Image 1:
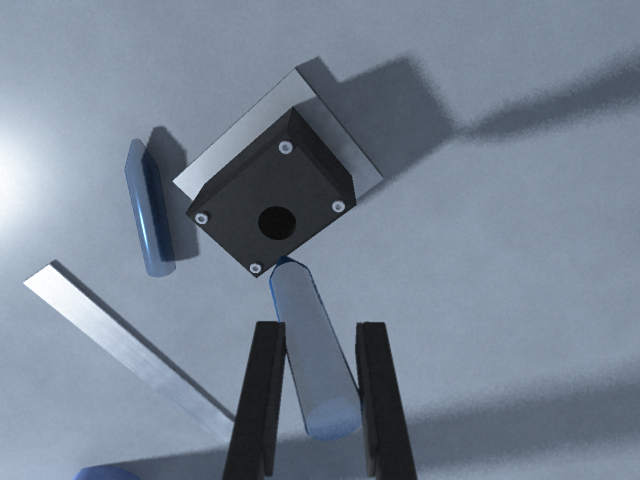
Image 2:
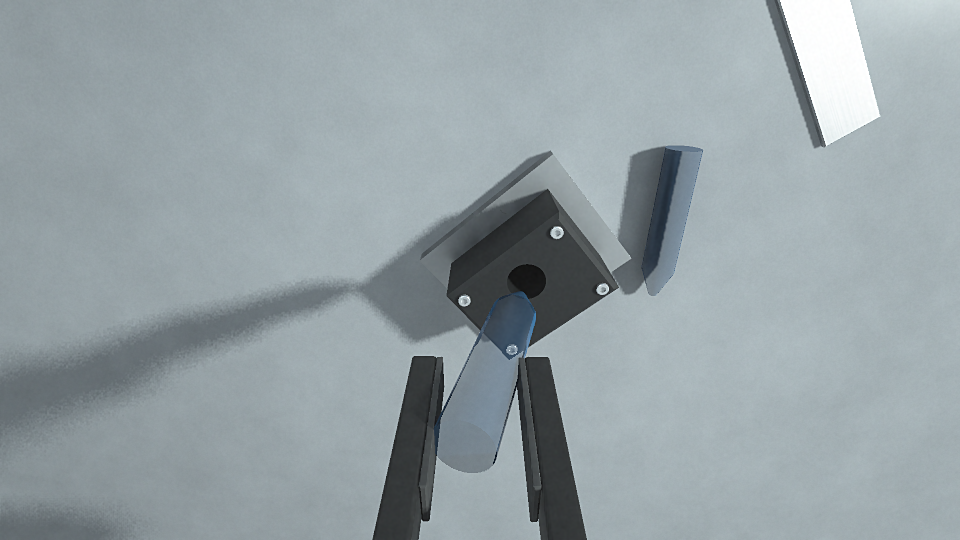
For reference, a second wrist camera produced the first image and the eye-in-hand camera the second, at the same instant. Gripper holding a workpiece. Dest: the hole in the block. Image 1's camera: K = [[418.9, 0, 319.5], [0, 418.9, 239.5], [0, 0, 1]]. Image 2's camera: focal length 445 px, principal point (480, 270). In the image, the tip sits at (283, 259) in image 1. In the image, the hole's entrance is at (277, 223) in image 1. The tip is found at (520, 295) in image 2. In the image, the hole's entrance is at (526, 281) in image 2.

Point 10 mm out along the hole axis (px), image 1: (274, 234)
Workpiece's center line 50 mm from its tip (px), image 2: (487, 382)
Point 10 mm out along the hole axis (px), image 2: (528, 293)
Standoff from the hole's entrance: 20.8 mm
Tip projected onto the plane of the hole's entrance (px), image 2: (516, 271)
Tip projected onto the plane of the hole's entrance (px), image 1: (287, 233)
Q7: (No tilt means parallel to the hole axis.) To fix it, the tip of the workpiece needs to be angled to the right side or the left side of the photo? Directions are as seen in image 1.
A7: It needs to be angled to the right side.
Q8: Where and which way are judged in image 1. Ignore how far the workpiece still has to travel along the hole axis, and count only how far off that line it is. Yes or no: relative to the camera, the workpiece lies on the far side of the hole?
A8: Yes
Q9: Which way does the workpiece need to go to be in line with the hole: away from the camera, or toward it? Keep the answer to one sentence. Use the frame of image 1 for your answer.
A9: It needs to go toward the camera.
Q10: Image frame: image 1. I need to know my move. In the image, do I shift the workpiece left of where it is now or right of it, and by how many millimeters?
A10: Left of it, 5.1 mm
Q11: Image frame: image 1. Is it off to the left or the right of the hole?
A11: right
